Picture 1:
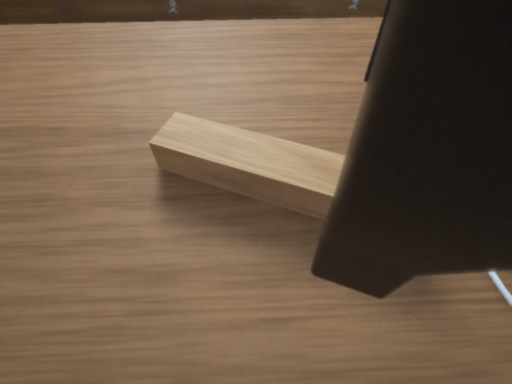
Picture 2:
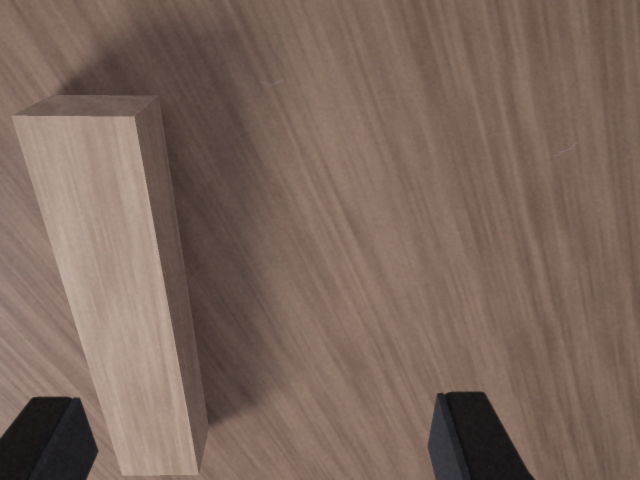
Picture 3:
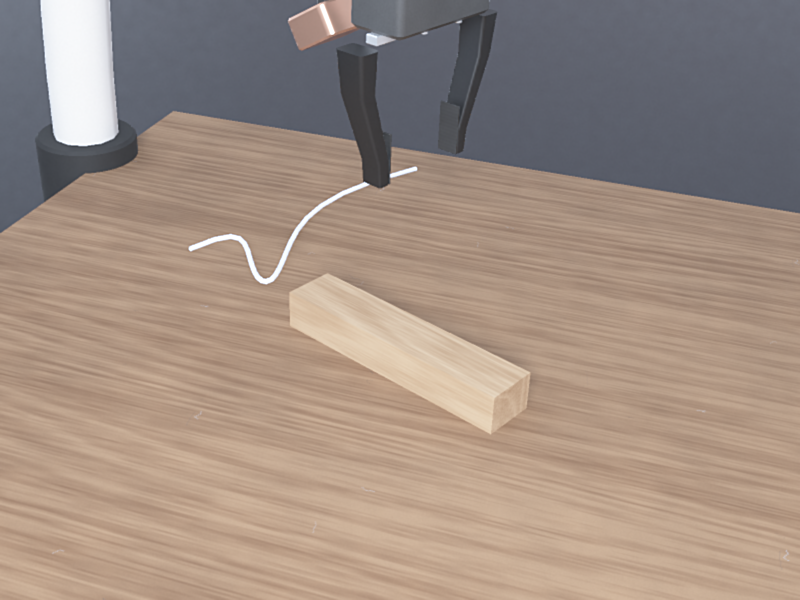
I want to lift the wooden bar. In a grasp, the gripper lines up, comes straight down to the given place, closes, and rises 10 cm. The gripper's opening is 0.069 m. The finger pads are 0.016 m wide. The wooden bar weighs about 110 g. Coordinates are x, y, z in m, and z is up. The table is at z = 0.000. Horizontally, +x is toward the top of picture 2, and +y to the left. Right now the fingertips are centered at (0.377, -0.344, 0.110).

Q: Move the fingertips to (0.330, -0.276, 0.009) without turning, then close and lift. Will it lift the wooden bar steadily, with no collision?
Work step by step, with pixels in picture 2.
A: Open fingertips: (48, 305) and (210, 303)
Their height above the table: 0.009 m
Way in: clear.
The fingers overlap it by 0.018 m from their tips.
Width at the pads: 0.037 m
Once gripped, the pads press on it head-on.
Weight: about 110 g
Center of mass: (137, 315), 0.002 m horizontally from the middle of where it's gripped
The pads can hold that.
Answer: Yes

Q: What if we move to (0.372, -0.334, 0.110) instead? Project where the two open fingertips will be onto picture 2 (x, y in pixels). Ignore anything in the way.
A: (43, 439) and (378, 435)

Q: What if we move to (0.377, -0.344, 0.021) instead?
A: (187, 220) and (377, 219)

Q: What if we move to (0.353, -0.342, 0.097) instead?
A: (123, 445) and (398, 441)

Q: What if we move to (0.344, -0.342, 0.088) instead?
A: (142, 437) and (392, 434)

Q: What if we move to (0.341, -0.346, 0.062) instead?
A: (180, 377) and (391, 374)

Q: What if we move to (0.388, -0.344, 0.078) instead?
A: (130, 288) and (408, 286)

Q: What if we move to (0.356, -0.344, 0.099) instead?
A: (128, 445) and (411, 441)
